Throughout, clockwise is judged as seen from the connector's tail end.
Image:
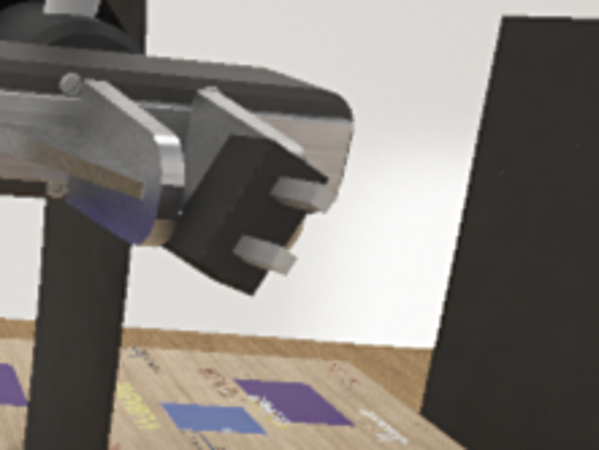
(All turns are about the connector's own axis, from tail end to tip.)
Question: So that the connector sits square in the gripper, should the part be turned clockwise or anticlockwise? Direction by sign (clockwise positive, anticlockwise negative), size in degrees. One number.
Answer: +28
